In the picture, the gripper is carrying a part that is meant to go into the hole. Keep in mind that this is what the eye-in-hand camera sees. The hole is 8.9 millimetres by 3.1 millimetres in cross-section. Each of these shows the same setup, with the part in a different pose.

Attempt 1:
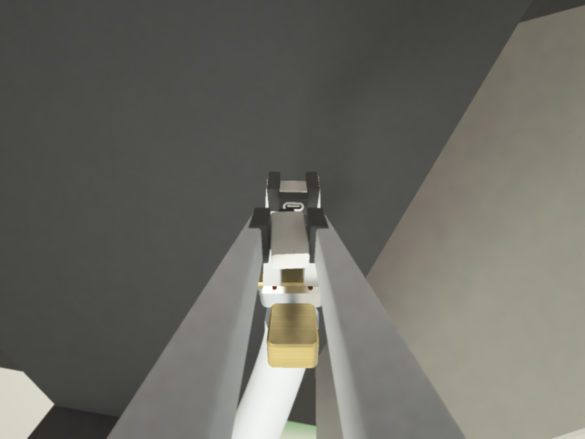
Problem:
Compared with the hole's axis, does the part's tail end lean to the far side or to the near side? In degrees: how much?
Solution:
far side, 2.1 deg
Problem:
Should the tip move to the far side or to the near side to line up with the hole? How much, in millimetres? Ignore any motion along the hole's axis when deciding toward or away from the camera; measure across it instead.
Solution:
far side, 1.3 mm
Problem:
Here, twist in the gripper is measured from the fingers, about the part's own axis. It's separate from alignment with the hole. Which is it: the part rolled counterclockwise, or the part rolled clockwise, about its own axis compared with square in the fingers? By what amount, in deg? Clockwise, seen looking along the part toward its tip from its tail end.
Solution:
clockwise, 0.1 deg
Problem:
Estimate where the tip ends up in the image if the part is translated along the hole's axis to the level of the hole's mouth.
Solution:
[286, 204]

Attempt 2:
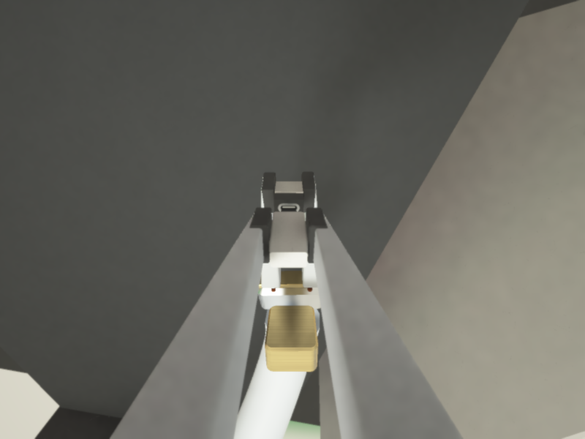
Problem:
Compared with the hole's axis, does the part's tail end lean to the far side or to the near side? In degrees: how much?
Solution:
0.0 deg
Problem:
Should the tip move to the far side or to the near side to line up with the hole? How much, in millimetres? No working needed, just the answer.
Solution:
0.0 mm
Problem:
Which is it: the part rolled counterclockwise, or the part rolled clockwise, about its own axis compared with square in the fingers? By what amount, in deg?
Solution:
0.0 deg
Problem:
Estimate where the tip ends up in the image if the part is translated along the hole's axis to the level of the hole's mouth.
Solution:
[288, 208]
